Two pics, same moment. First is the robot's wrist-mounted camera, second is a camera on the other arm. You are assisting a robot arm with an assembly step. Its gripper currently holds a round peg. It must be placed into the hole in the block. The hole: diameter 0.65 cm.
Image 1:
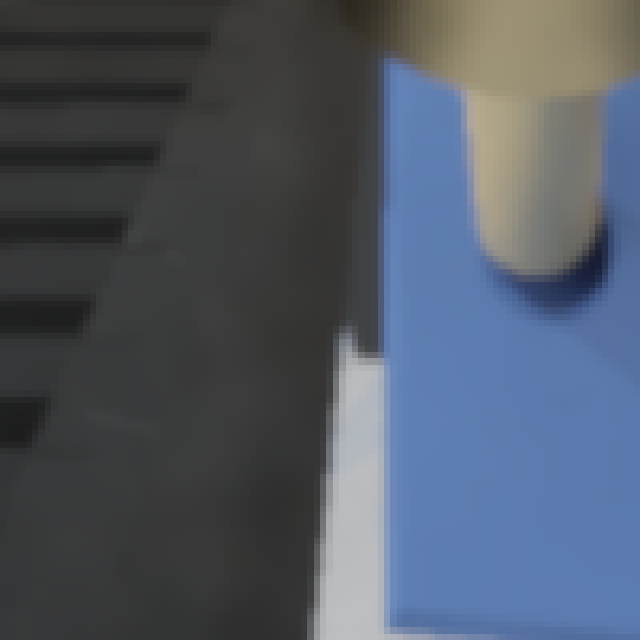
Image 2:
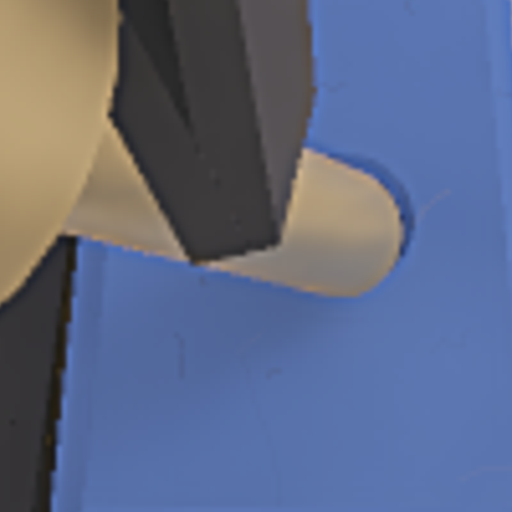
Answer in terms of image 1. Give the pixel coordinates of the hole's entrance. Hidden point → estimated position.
[550, 249]
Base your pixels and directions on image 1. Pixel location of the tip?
[536, 217]
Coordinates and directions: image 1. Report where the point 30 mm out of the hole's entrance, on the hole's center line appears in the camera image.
[280, 313]
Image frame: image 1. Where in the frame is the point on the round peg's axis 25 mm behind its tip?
[535, 51]
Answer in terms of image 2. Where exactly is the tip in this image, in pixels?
[343, 233]
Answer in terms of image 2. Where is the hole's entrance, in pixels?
[340, 217]
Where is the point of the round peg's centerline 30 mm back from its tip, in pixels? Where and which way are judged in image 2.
[74, 142]
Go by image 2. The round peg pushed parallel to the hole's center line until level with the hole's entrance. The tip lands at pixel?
[342, 249]
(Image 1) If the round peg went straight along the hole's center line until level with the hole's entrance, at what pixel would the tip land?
[549, 215]
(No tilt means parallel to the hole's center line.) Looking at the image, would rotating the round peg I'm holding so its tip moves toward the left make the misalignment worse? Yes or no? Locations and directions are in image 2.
No
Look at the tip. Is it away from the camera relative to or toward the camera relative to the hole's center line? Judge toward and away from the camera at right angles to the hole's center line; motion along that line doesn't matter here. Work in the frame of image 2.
Toward
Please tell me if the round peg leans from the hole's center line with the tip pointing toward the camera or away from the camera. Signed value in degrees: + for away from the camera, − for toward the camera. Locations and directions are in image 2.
23
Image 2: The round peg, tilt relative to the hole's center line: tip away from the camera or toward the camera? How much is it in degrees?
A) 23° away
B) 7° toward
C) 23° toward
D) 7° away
A
